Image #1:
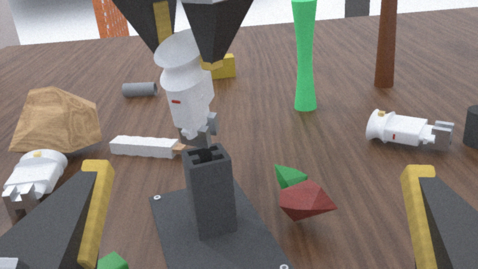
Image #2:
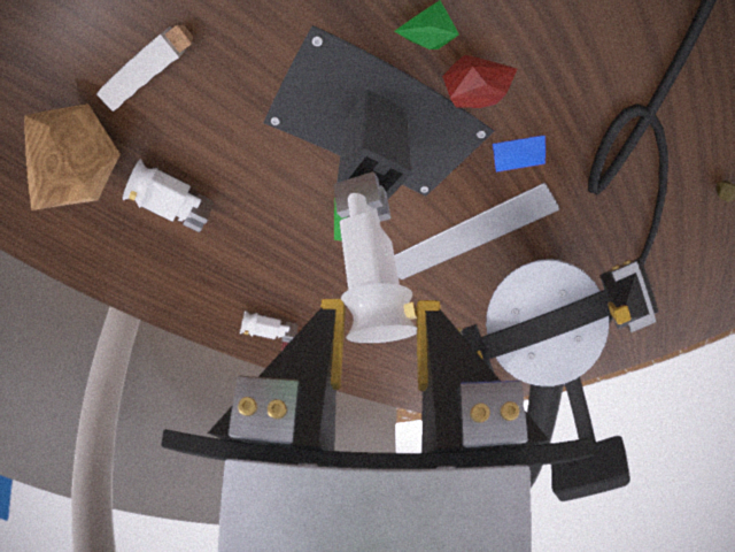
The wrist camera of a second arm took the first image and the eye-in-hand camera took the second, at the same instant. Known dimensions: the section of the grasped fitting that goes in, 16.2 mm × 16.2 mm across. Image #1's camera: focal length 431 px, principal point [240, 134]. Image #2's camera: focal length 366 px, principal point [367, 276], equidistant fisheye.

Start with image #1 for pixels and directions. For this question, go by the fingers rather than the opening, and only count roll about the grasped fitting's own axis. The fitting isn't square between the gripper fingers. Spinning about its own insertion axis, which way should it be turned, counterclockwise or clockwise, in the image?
clockwise

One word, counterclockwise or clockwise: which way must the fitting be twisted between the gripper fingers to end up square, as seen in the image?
clockwise

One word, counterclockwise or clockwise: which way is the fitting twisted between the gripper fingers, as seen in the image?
counterclockwise

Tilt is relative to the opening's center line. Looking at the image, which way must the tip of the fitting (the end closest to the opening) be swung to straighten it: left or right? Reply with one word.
left

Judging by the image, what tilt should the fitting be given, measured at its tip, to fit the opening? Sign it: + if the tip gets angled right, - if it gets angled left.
-3°

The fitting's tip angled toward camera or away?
away

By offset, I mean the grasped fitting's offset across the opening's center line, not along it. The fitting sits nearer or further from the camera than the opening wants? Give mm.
Further, 6 mm.

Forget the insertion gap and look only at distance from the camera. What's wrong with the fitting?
Too far from the camera.

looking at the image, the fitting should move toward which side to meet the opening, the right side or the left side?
the right side

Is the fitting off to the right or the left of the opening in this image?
The left

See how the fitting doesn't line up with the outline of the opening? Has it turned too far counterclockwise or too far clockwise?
clockwise

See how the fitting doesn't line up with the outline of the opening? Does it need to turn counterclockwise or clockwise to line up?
counterclockwise
